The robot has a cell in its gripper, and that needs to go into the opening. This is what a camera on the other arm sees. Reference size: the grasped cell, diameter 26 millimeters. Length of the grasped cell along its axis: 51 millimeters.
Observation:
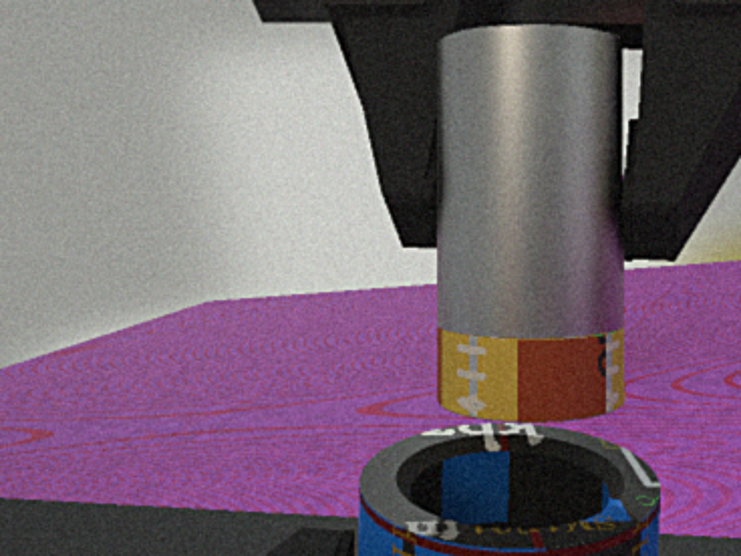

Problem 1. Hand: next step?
Swing the cell's rear end 5.3° to the near side, pivoting on its tip. Shift the cell 0.26 cm left and 0.06 cm to the near side. Then push it straight in.
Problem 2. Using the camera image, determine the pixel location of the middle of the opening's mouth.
(510,475)
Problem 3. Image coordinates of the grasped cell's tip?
(530,400)
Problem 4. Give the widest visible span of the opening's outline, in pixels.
198
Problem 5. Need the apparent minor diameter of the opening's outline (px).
83
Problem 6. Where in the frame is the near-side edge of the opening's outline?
(507,521)
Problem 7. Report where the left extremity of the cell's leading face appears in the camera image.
(437,400)
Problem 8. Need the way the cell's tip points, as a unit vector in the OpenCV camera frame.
[0.00, 1.00, -0.02]
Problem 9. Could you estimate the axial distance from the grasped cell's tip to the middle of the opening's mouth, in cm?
1.05
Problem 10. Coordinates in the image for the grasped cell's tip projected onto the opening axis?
(512,401)
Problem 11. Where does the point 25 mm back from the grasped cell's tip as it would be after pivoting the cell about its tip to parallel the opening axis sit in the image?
(536,221)
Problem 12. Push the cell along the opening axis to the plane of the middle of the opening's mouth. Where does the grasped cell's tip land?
(528,474)
